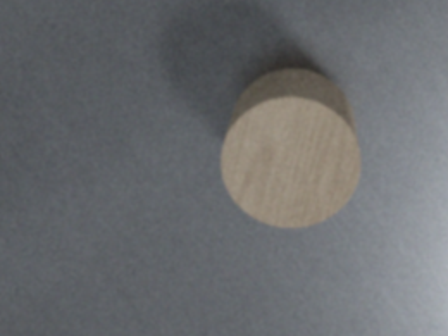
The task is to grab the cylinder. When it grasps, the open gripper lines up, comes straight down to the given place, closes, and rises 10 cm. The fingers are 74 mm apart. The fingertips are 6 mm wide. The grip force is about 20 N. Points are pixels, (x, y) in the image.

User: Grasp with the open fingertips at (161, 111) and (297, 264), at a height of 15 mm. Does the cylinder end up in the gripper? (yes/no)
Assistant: no
